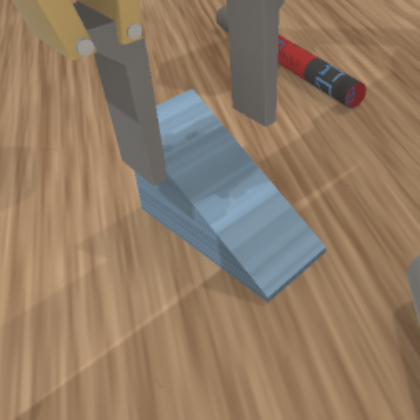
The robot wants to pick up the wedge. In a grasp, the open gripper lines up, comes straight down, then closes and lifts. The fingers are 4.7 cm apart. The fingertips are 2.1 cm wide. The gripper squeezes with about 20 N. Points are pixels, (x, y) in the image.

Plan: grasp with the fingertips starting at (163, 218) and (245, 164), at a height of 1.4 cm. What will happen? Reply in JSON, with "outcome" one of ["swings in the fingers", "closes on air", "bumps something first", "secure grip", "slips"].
{"outcome": "secure grip"}
